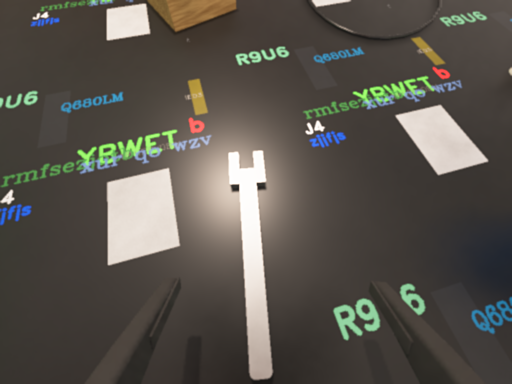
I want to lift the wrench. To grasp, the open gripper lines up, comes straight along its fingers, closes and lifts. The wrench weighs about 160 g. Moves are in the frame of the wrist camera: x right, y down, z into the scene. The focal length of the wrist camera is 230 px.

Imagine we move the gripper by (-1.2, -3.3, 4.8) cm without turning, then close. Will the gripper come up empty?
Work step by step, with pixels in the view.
Open fingertips: (186, 213) and (321, 215)
Their height above the table: 1.9 cm
Way in: clear.
Between the pads: nothing. They close 1.2 cm to the side of it.
Answer: Yes.
